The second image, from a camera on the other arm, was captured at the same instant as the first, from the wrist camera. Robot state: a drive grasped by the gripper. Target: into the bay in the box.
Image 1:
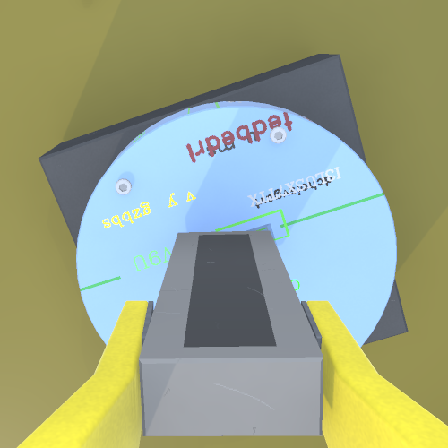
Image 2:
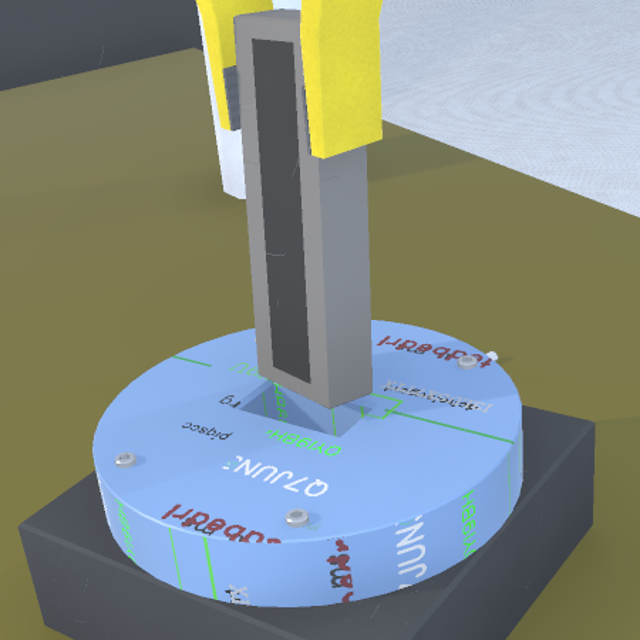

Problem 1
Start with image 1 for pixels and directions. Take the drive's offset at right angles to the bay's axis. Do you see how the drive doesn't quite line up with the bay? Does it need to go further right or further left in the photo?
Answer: It needs to go further right.
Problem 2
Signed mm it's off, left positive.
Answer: 1.2 mm
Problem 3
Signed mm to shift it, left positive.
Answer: -1.2 mm
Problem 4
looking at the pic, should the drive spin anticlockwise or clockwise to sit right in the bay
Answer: anticlockwise
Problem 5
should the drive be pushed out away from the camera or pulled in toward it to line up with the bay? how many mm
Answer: pushed out away from the camera, 5.6 mm
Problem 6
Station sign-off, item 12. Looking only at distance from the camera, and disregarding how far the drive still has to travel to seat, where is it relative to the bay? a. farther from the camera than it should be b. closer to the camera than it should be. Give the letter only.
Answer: b
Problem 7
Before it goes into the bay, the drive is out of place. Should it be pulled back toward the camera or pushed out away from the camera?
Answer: Pushed out
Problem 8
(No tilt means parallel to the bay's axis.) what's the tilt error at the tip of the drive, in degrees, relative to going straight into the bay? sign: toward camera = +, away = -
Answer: -5.7°
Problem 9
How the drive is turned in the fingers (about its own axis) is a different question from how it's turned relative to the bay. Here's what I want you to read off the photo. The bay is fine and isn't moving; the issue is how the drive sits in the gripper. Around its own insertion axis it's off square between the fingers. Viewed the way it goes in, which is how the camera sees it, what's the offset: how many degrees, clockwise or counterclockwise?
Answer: 1.7 degrees counterclockwise
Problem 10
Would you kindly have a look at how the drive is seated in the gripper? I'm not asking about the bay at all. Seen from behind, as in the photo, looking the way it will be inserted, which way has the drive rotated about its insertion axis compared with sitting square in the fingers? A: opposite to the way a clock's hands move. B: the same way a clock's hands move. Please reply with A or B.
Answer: A
